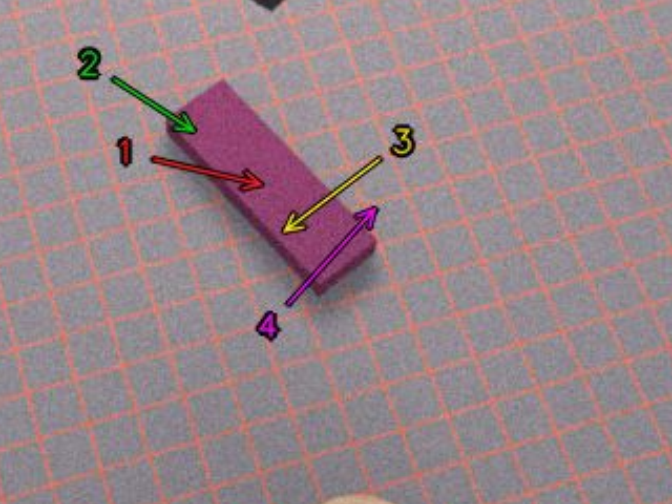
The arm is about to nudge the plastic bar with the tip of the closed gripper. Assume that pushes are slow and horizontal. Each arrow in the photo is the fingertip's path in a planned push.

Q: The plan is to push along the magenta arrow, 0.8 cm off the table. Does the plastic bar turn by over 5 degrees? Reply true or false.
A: true
